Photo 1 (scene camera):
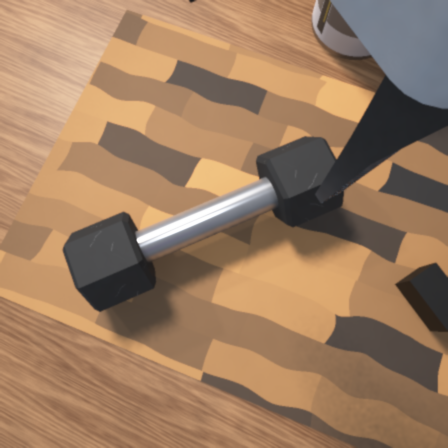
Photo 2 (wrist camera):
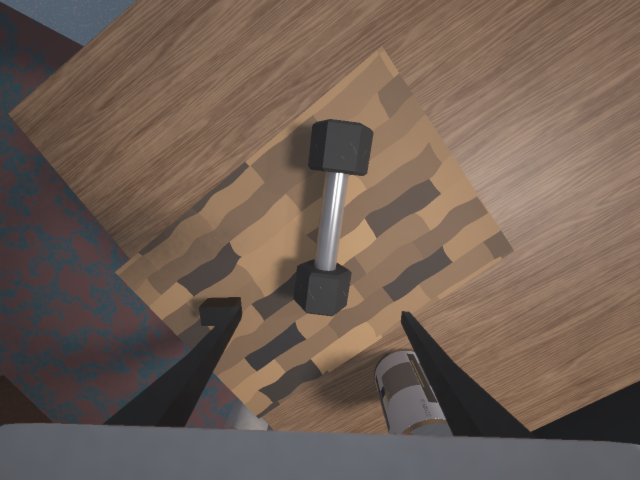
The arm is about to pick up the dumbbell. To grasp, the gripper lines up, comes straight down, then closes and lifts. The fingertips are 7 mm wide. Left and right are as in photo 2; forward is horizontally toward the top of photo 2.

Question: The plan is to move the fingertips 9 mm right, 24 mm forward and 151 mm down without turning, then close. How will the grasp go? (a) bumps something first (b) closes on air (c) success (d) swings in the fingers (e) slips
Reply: e

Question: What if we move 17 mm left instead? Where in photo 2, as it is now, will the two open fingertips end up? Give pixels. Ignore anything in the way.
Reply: (209, 311) and (368, 316)

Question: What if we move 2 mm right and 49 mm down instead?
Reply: (265, 278) and (385, 281)
